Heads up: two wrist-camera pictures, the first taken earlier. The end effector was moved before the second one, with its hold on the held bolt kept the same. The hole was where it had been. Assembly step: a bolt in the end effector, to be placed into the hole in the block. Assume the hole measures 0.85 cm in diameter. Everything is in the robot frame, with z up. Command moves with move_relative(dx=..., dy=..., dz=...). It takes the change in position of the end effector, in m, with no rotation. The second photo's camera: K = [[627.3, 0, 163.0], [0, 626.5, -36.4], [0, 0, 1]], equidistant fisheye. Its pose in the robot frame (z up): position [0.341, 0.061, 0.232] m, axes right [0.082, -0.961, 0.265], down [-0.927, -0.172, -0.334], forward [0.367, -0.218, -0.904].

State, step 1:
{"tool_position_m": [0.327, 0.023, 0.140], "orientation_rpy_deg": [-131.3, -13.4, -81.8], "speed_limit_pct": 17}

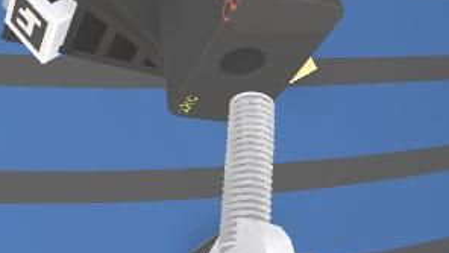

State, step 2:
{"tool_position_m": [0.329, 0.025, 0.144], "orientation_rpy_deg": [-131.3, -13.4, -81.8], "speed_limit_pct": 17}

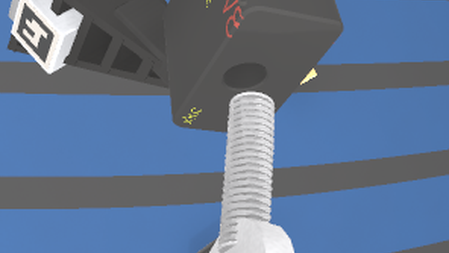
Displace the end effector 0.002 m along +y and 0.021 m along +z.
move_relative(dx=0.000, dy=0.002, dz=0.021)
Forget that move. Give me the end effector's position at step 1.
[0.327, 0.023, 0.140]
